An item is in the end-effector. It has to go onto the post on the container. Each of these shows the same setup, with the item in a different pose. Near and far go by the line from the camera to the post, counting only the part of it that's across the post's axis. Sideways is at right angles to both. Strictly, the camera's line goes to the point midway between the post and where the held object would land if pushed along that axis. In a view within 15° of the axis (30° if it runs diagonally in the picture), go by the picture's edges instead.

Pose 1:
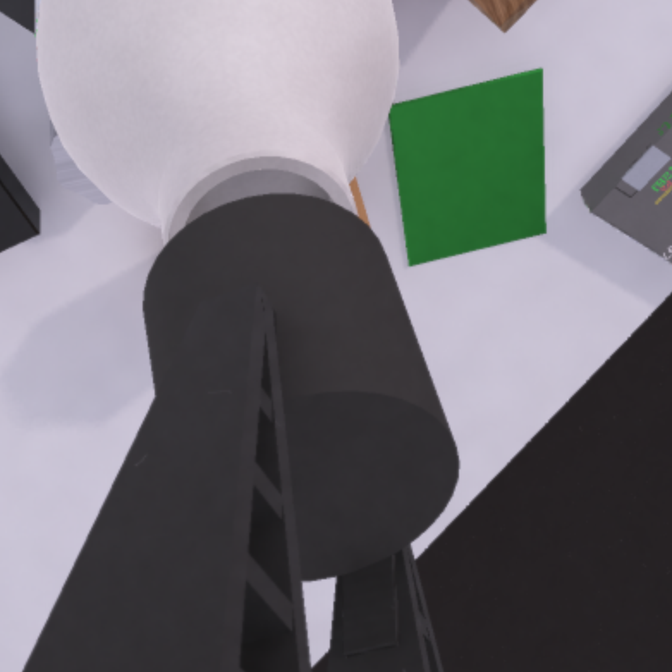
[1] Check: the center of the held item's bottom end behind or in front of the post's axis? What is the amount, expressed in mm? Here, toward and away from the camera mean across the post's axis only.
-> In front, 3 mm
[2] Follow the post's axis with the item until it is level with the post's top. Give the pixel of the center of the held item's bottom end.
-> [250, 220]

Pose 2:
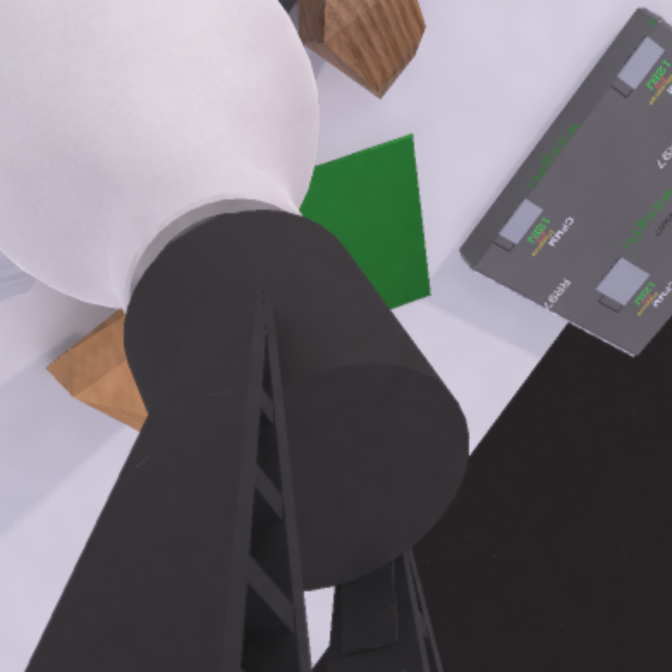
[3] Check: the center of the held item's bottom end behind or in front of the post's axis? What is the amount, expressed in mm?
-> 0 mm
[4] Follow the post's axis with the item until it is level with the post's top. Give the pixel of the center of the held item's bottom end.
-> [227, 289]

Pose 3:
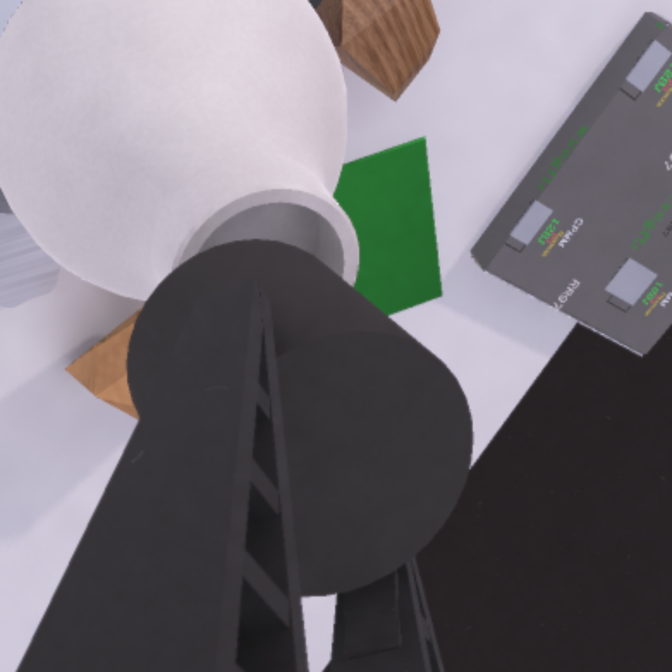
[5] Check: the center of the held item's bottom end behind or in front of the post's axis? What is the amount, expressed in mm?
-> 0 mm
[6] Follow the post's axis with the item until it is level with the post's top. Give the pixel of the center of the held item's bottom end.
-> [219, 310]

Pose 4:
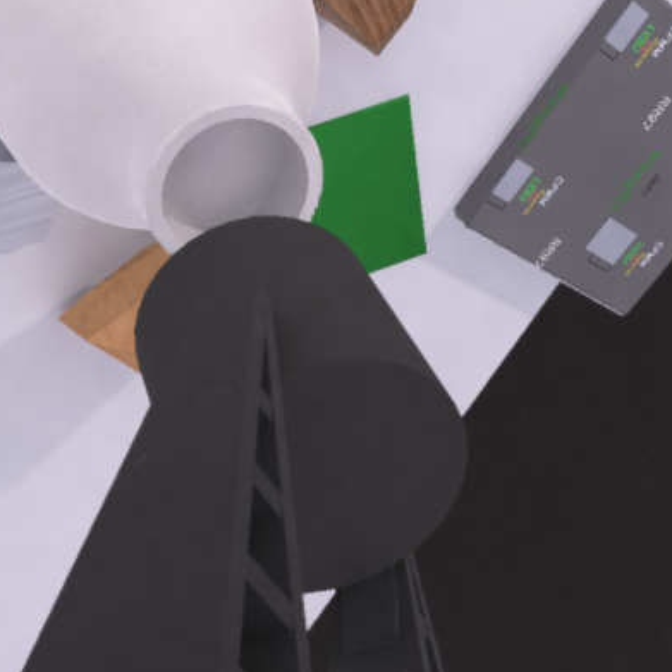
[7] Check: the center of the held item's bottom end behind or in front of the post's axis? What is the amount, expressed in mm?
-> 0 mm
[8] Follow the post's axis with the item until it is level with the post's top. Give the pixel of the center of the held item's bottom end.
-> [195, 219]

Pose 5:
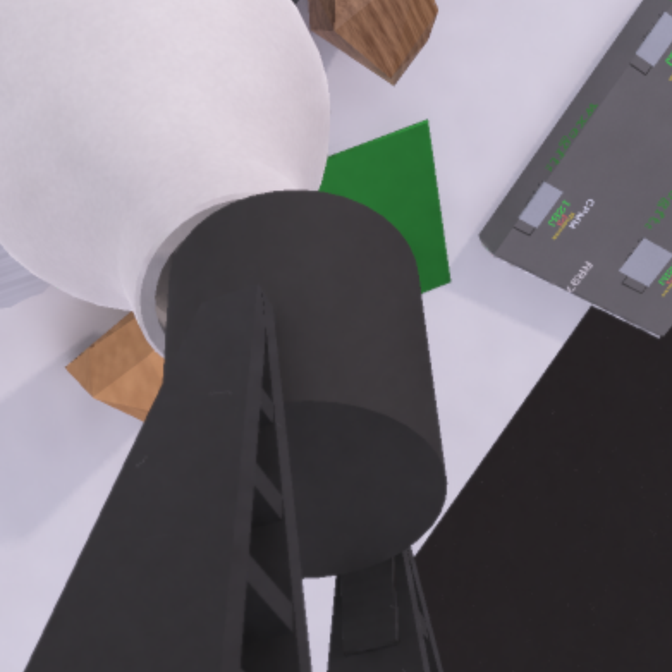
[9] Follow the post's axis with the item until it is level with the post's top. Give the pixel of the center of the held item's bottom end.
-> [280, 268]

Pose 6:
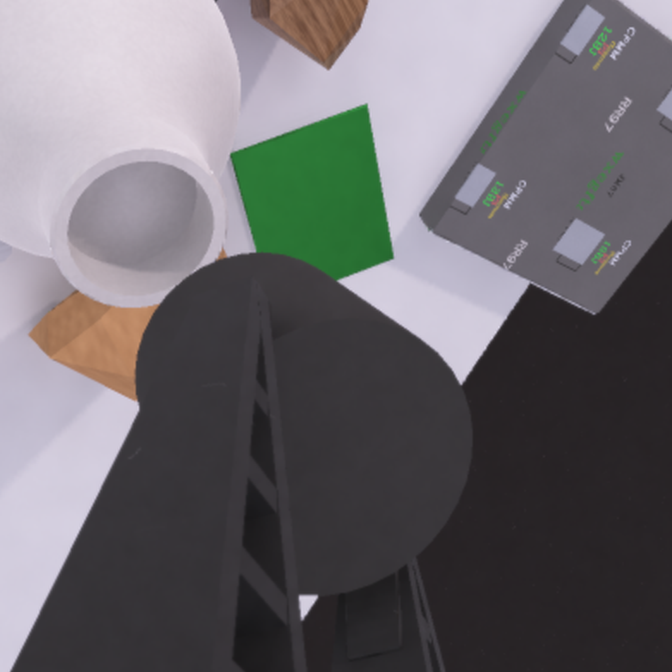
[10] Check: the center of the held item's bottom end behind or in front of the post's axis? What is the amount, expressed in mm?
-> Behind, 4 mm
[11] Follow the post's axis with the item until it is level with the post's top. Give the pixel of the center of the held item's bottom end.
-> [183, 238]
